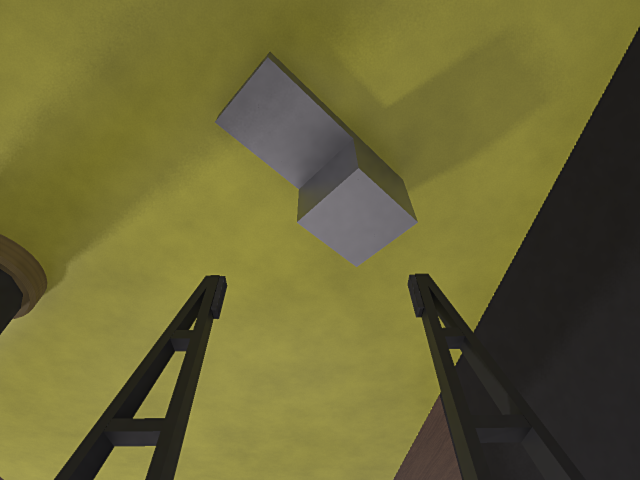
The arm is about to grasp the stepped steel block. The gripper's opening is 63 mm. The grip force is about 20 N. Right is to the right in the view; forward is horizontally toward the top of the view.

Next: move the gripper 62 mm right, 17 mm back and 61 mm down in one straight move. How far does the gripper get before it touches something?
All the way
